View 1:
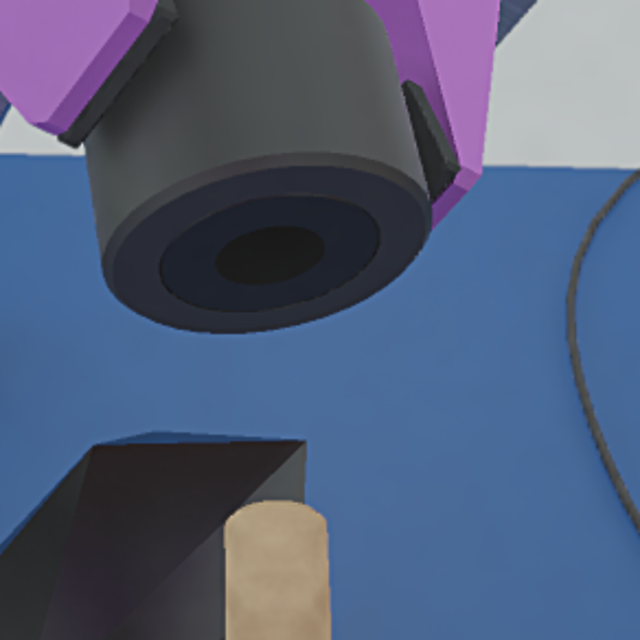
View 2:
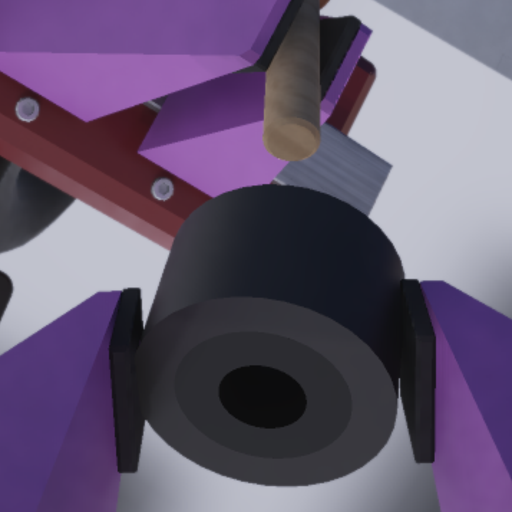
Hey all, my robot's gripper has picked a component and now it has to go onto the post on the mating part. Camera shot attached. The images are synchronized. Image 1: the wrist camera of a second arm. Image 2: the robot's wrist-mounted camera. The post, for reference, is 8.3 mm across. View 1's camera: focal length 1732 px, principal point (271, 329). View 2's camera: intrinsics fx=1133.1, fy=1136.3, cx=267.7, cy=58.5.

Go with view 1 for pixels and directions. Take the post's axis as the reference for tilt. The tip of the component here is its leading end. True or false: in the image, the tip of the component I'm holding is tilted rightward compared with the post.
True
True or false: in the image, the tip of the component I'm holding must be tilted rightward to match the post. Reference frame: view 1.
False
